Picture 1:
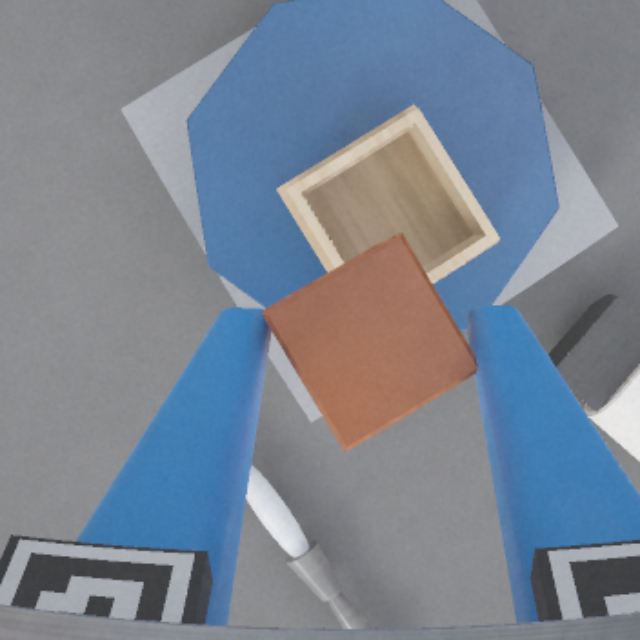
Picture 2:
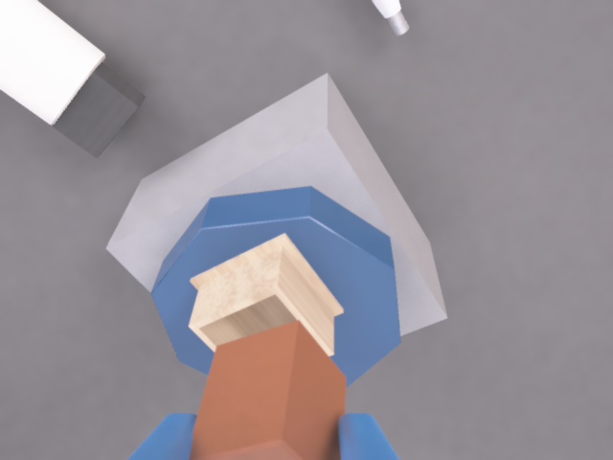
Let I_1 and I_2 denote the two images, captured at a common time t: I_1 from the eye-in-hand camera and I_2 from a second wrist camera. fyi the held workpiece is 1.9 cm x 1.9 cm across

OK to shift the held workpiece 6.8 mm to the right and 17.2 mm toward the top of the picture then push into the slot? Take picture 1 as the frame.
No. Tilt the held workpiece's back end 4° to the left and 4° toward the bottom of the picture, pivoting on its leading end. Then make that move, and guide it straight in.

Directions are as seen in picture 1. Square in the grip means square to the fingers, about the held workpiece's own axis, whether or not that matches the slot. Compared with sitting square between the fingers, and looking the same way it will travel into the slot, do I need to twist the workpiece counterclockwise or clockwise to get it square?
clockwise

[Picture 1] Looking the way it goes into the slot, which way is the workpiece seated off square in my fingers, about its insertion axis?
Counterclockwise
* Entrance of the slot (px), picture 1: [393, 214]
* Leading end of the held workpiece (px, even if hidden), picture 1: [355, 332]
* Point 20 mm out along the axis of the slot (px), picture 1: [402, 213]
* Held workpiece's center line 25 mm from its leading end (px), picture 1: [373, 343]
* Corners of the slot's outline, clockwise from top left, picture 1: [300, 192], [415, 122], [486, 235], [372, 307]
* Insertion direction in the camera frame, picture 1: [-0.03, 0.14, 0.99]
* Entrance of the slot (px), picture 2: [262, 340]
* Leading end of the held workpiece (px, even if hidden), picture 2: [282, 359]
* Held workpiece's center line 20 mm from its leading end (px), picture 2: [267, 452]
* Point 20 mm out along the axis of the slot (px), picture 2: [253, 407]
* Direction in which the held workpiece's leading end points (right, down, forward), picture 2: [0.10, -0.63, 0.77]
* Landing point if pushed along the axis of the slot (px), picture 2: [288, 289]
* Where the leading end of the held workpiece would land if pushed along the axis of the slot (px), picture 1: [353, 317]

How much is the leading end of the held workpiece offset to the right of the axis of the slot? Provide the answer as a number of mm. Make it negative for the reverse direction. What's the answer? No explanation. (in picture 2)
4.9

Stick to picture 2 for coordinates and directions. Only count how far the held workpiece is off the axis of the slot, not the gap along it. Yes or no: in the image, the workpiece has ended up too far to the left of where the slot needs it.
No
